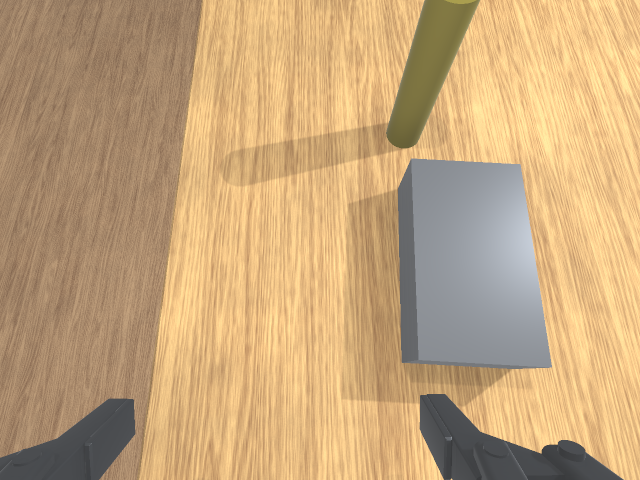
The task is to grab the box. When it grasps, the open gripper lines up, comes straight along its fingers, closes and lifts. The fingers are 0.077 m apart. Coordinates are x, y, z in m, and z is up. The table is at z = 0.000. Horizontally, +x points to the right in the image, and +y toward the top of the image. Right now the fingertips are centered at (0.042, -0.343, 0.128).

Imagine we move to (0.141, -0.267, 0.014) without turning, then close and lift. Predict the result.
It's held firmly, and lifts cleanly.

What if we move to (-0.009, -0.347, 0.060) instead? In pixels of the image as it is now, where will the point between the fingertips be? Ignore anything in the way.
(177, 409)

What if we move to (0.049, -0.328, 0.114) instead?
(306, 357)

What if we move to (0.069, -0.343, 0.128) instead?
(378, 413)
